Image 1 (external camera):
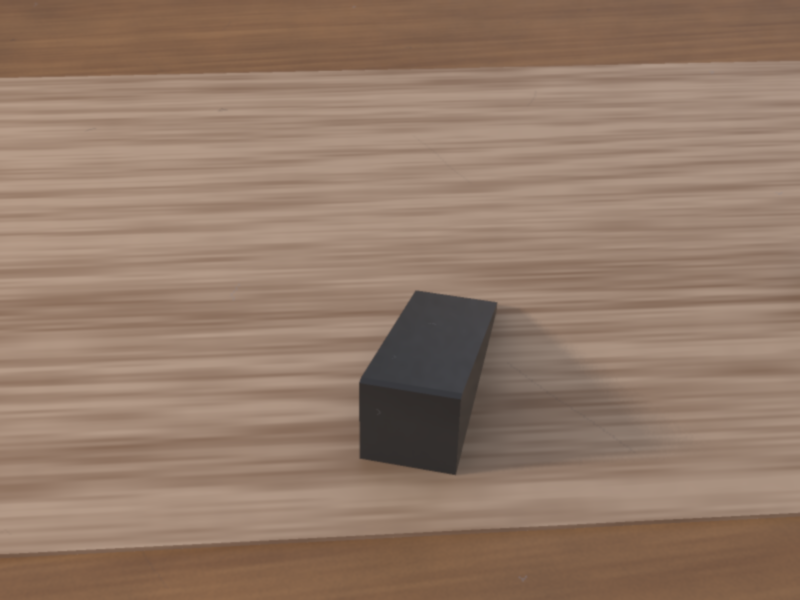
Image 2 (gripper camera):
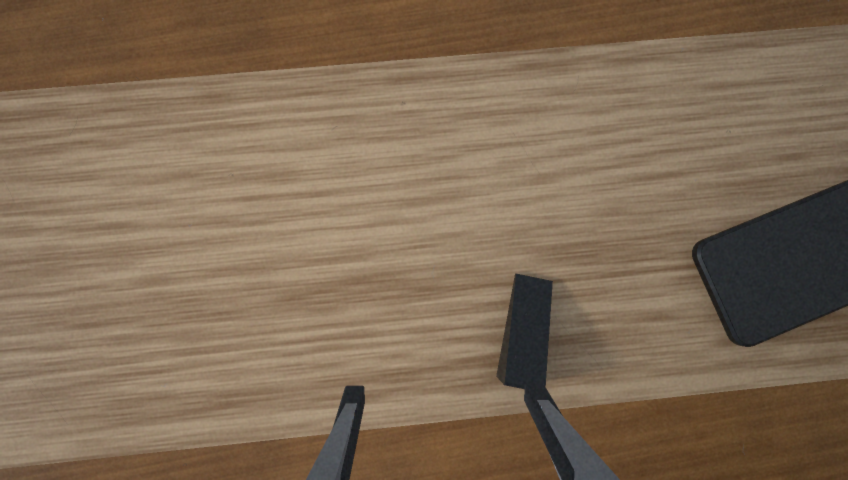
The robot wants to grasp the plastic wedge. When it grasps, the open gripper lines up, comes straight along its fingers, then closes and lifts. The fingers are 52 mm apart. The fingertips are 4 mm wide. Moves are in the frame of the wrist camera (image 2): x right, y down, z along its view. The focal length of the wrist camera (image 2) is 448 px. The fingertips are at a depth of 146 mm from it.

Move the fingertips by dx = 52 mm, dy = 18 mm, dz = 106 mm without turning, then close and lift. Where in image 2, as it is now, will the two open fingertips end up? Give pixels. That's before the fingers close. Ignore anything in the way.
[481, 362] and [573, 360]

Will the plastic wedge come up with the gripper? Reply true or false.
false
